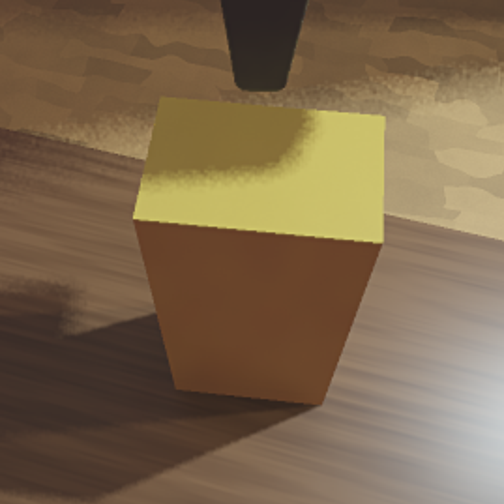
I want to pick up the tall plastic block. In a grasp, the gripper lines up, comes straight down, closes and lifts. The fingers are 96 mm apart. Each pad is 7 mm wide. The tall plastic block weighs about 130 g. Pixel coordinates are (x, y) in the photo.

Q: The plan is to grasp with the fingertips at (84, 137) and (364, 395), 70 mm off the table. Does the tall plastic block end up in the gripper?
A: No.
